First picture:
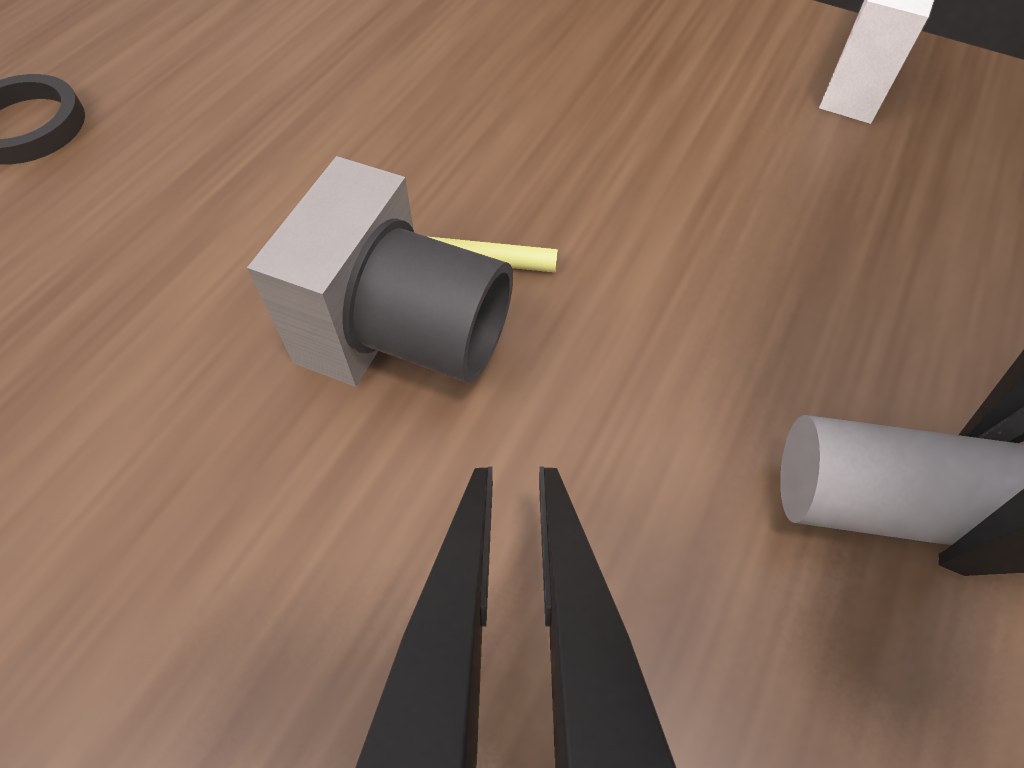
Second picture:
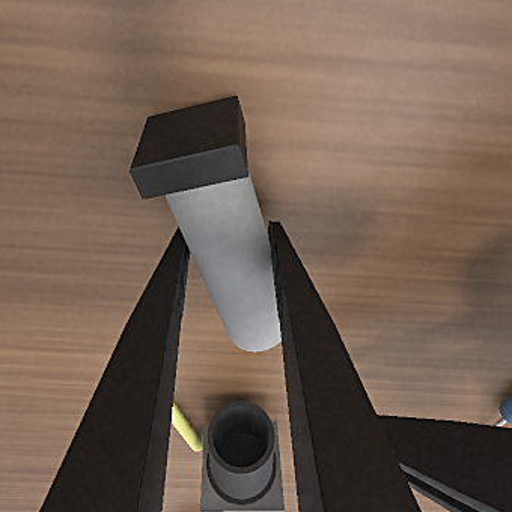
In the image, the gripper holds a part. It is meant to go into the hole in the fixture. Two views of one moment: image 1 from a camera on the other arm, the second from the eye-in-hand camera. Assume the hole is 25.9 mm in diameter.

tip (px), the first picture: (798, 468)
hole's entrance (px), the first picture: (489, 323)
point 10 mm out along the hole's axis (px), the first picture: (527, 336)
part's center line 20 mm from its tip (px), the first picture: (890, 481)
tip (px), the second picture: (258, 320)
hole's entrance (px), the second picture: (241, 434)
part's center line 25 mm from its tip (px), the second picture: (241, 275)
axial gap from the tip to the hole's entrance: 78 mm
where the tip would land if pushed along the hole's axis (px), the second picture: (255, 424)
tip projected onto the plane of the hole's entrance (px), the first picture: (478, 355)
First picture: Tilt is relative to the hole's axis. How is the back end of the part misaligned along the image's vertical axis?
Tilted up
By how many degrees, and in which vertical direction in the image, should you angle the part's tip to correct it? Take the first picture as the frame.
12° up
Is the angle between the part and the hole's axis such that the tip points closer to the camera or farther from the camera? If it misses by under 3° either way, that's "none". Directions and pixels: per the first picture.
closer
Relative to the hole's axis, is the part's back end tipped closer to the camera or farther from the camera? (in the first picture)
farther
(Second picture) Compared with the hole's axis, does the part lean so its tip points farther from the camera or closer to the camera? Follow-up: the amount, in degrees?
1° farther
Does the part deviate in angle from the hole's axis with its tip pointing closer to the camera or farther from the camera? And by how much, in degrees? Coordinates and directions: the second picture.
1° farther
